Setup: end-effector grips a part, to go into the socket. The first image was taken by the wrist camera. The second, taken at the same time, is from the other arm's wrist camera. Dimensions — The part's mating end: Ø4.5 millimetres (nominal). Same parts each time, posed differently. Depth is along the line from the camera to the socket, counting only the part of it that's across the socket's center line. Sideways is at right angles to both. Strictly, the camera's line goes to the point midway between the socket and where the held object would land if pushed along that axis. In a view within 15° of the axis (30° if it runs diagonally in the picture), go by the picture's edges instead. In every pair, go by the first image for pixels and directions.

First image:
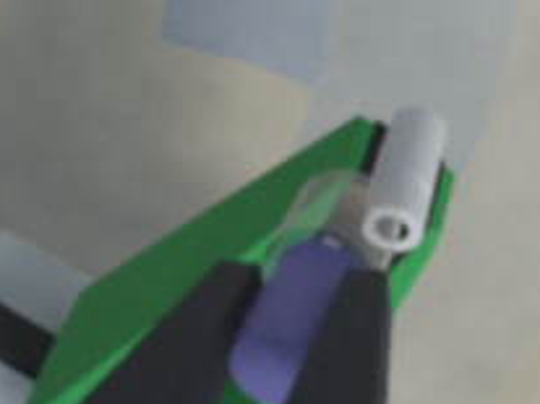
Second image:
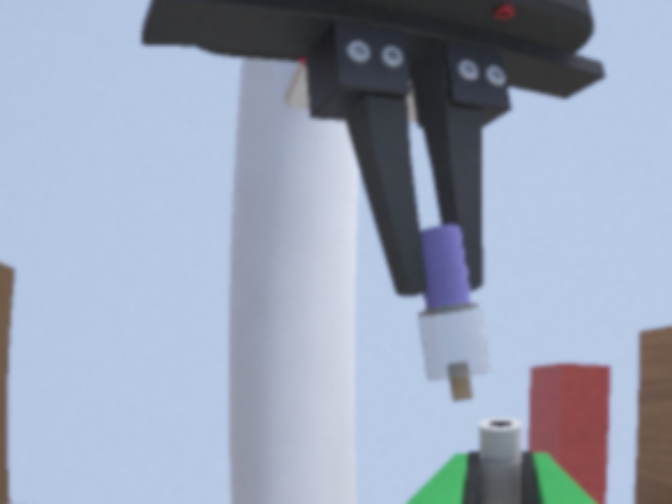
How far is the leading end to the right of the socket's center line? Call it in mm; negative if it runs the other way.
-6

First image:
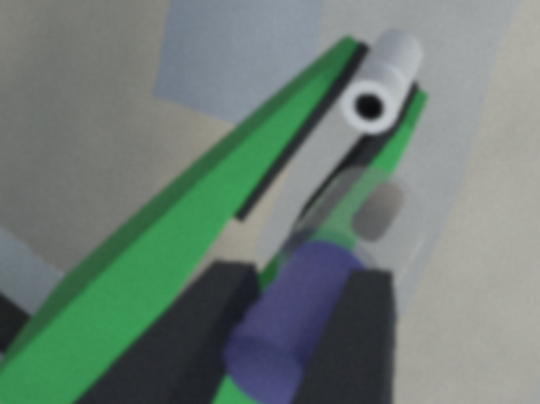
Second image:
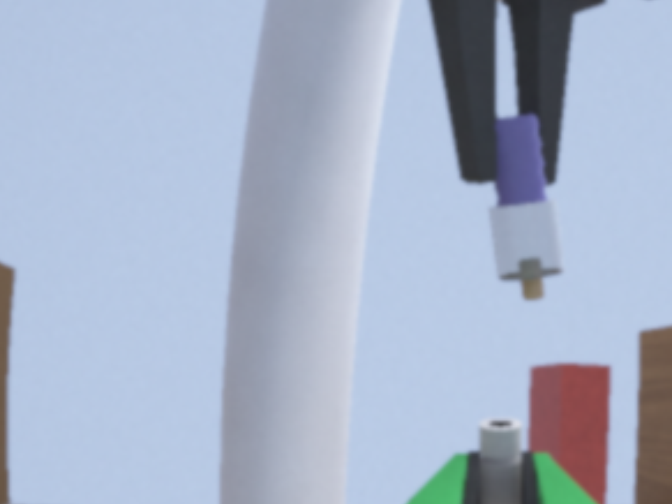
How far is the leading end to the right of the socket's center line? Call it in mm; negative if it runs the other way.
8

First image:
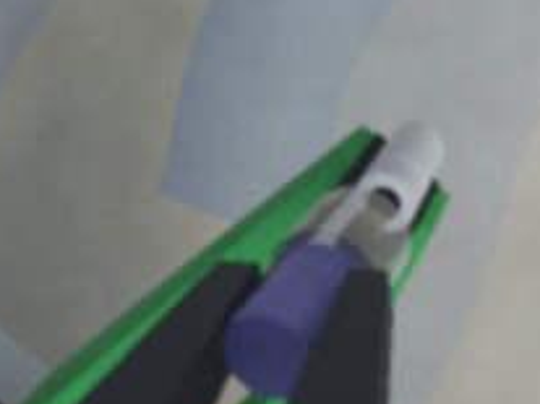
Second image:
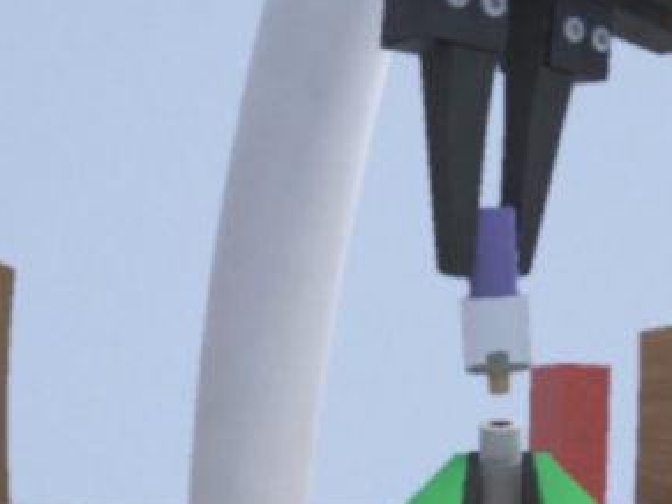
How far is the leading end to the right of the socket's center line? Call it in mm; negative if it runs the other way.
0
